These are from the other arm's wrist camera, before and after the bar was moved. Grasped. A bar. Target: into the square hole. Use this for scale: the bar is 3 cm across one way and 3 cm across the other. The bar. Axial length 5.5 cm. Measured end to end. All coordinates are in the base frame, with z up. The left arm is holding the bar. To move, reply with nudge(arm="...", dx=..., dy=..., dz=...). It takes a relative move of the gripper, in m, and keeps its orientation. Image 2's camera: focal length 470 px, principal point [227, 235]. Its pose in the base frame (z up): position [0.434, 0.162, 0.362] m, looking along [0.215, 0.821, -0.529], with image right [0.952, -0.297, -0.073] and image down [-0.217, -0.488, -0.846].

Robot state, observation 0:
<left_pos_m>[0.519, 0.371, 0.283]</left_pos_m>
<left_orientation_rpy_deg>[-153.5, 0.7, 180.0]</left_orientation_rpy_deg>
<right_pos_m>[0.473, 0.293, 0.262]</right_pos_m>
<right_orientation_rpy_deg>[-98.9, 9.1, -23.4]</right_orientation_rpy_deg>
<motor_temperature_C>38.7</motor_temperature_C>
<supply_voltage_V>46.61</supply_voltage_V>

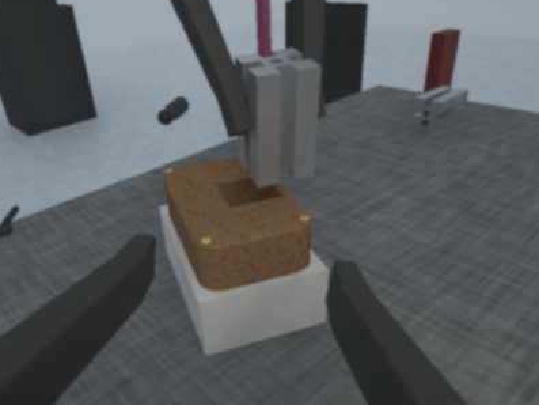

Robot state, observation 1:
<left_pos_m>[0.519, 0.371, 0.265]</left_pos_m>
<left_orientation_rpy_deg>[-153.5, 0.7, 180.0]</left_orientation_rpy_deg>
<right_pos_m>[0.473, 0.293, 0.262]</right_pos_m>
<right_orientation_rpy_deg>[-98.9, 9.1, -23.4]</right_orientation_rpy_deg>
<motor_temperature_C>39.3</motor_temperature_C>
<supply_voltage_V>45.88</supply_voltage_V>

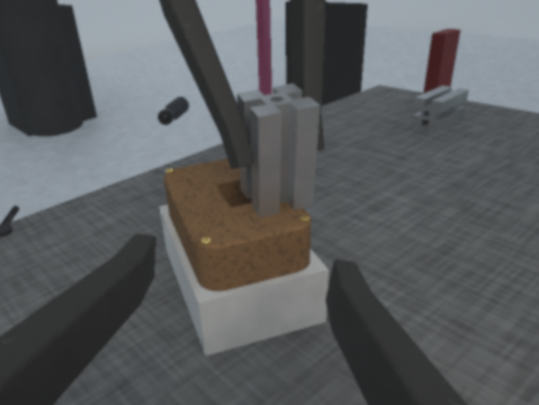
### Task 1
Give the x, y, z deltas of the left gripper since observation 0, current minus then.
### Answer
[0.000, 0.000, -0.018]
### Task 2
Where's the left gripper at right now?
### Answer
[0.519, 0.371, 0.265]
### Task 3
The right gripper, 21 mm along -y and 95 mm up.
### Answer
nudge(arm="right", dx=0.000, dy=-0.021, dz=0.095)
